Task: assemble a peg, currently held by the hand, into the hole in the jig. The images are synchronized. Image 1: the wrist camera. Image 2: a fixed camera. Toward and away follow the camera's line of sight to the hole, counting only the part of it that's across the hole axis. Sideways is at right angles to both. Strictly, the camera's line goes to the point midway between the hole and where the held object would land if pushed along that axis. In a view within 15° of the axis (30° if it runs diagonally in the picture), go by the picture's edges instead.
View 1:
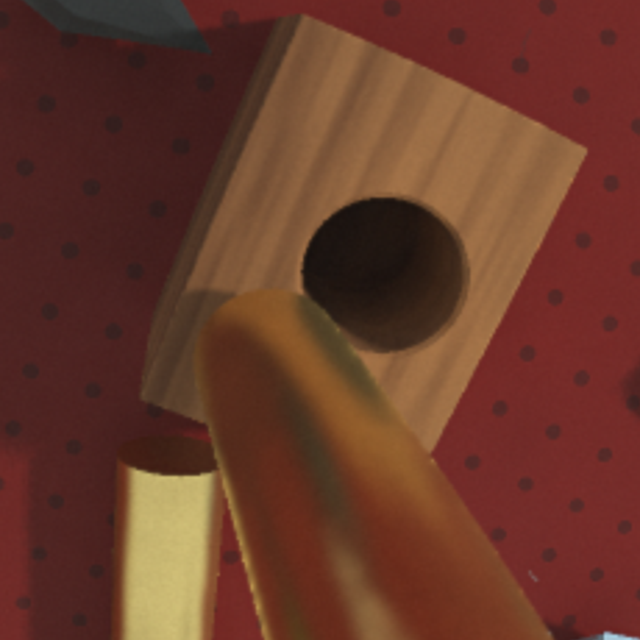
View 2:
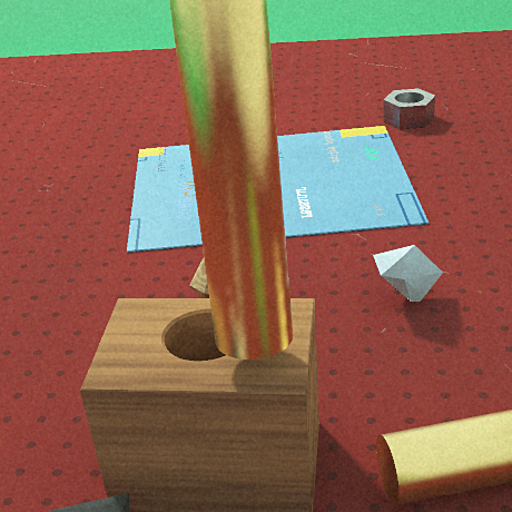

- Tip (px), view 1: (268, 361)
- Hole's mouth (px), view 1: (383, 277)
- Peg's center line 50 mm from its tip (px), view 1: (337, 503)
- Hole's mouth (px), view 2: (204, 333)
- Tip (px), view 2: (254, 337)
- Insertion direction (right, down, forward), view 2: [0.08, 0.80, 0.59]
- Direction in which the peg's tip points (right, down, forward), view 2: [0.10, 0.85, 0.52]
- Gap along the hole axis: 7.5 mm
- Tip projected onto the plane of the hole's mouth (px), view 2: (256, 358)
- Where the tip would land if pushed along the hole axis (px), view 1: (266, 346)
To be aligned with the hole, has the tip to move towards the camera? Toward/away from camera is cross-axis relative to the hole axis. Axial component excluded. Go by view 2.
No
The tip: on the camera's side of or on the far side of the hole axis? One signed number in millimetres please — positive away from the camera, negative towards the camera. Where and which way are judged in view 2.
-14.9
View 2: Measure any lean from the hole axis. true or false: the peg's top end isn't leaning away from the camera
false
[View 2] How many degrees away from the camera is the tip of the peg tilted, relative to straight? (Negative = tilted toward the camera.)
-5°
